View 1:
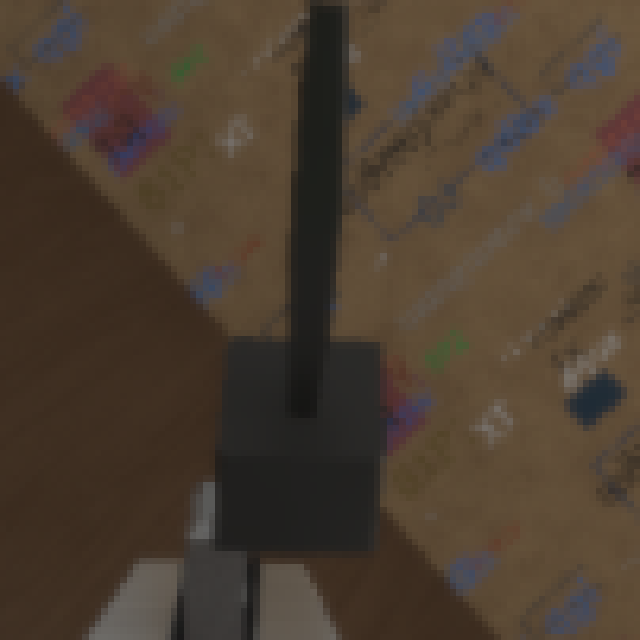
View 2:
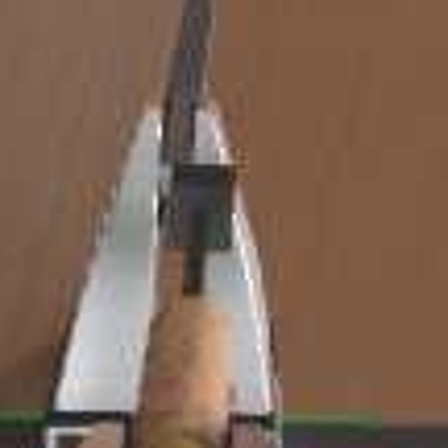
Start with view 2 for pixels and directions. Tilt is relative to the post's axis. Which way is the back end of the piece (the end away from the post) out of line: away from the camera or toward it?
Away from the camera

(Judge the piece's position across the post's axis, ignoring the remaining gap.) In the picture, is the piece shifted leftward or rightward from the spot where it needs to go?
It's shifted rightward.

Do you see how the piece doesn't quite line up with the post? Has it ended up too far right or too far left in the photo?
It's ended up too far right.

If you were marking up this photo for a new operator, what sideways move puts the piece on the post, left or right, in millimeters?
Left, 5.6 mm
